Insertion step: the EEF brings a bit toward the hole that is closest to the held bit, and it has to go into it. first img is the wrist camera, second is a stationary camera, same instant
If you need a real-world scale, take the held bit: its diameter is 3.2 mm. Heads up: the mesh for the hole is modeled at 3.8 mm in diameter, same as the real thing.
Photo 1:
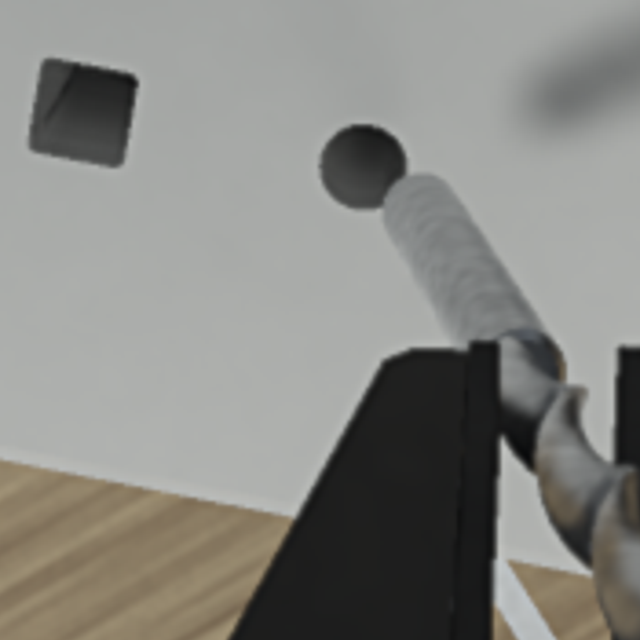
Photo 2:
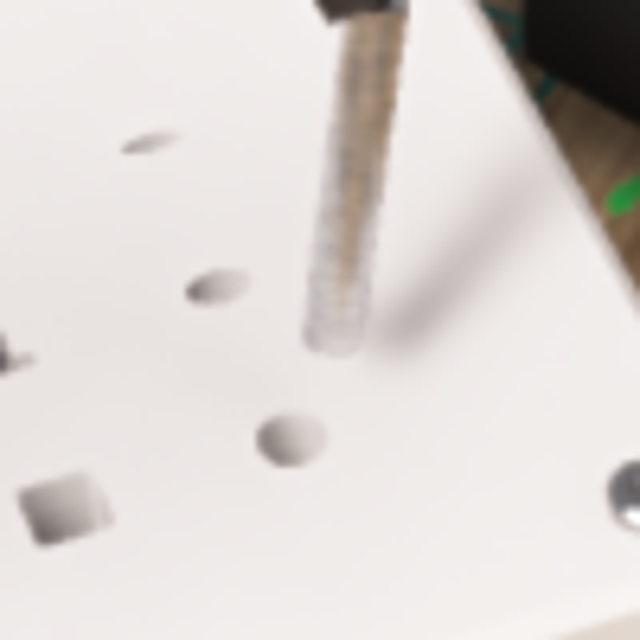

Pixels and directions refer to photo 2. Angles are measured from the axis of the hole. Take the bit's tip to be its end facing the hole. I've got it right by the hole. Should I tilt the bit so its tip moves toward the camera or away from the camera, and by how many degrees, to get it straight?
Tip away from the camera, 9°

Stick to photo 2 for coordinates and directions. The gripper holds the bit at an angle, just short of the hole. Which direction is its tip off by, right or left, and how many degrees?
Left, 9 degrees

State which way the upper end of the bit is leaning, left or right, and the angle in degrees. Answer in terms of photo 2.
Right, 9 degrees

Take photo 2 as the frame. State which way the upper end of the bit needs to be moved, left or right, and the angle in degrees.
Left, 9 degrees

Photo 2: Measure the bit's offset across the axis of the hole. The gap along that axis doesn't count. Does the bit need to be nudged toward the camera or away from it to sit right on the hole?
Toward it

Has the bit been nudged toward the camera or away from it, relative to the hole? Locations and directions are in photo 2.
Away from it

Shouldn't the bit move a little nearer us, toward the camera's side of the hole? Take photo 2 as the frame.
Yes

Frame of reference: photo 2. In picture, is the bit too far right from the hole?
Yes

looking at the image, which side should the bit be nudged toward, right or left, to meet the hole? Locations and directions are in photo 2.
left

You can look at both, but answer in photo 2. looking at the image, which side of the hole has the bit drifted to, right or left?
right
